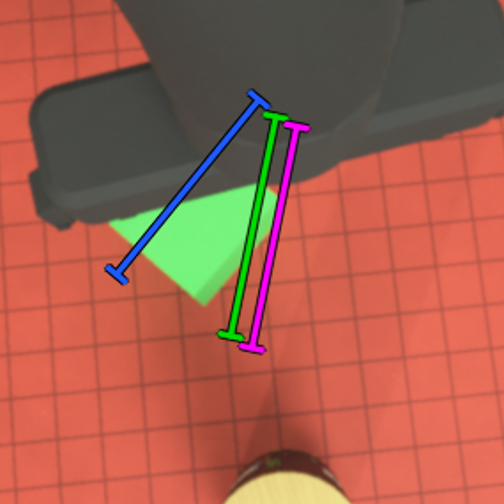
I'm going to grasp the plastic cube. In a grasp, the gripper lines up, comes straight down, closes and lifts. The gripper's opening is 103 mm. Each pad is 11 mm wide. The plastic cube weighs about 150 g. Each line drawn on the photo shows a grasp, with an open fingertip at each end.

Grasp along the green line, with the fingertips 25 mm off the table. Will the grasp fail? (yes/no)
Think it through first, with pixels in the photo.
Open fingertips: (230, 335) and (275, 116)
Way in: clear.
The fingers overlap it by 30 mm from their tips.
They meet a corner or a slope.
That's too steep for friction to hold.
Answer: yes
